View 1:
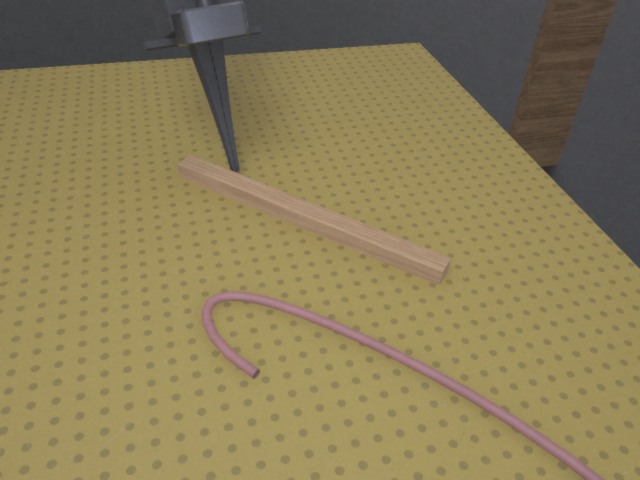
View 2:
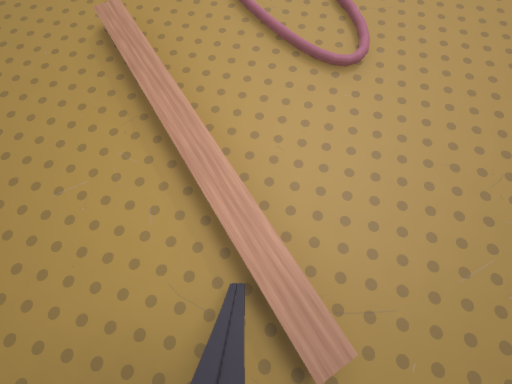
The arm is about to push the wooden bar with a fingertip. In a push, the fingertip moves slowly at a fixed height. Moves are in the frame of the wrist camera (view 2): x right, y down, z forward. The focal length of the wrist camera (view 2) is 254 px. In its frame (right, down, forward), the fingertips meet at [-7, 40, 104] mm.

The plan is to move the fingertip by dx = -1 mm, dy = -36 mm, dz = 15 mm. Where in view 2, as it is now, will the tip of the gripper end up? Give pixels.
[237, 199]

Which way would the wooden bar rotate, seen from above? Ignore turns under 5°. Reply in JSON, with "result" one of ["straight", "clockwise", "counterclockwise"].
{"result": "counterclockwise"}
